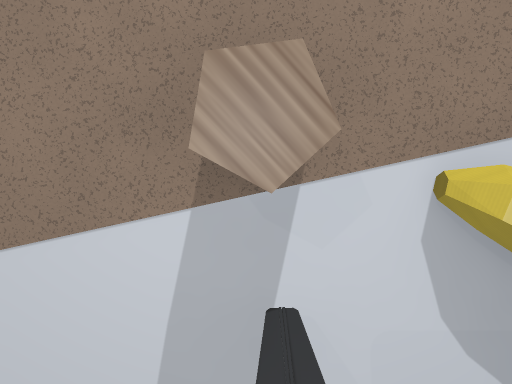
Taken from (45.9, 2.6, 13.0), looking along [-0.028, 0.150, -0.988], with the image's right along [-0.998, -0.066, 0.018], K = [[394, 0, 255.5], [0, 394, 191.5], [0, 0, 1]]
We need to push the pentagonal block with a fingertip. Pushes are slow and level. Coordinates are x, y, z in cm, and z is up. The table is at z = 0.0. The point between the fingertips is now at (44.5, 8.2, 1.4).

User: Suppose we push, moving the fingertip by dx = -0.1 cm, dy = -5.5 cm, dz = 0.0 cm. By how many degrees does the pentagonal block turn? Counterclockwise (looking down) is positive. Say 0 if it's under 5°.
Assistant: 19

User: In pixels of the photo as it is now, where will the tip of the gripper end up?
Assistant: (300, 135)

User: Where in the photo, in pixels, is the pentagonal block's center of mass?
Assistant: (259, 116)

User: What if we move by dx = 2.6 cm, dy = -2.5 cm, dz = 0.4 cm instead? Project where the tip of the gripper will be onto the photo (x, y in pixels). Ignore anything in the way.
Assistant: (199, 233)
